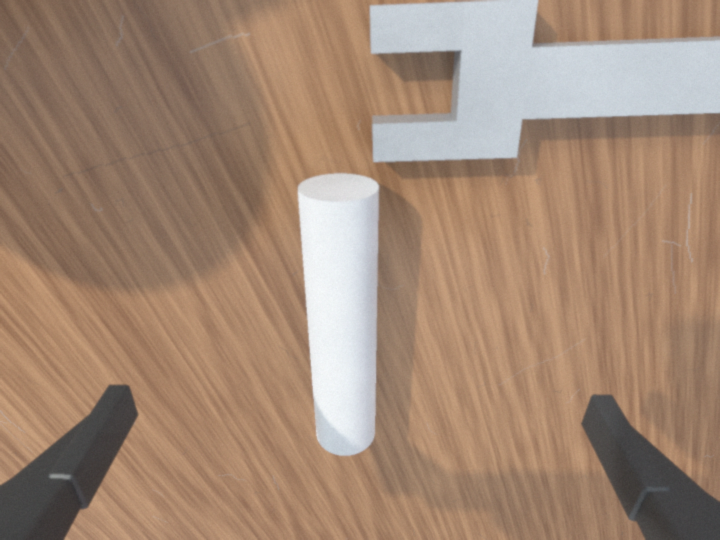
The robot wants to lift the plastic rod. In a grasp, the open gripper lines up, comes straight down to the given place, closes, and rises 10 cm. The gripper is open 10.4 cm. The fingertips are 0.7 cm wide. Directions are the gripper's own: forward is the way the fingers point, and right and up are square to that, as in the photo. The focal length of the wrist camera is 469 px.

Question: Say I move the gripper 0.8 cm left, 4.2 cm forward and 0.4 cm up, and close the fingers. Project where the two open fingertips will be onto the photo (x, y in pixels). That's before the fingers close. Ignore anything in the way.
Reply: [165, 288] and [507, 294]

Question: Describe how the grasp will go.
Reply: It's held firmly, and lifts cleanly.

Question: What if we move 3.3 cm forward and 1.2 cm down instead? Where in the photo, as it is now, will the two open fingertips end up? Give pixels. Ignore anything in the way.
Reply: [189, 348] and [532, 355]

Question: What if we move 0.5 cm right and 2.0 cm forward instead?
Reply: [185, 345] and [574, 352]

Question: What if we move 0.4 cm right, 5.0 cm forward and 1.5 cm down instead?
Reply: [219, 322] and [526, 328]

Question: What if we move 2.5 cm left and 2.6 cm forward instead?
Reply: [86, 328] and [458, 335]

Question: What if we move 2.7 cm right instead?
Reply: [250, 401] and [701, 411]

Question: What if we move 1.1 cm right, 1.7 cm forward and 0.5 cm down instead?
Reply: [207, 365] and [596, 373]

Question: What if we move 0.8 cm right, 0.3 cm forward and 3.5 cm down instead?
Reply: [198, 481] and [577, 489]
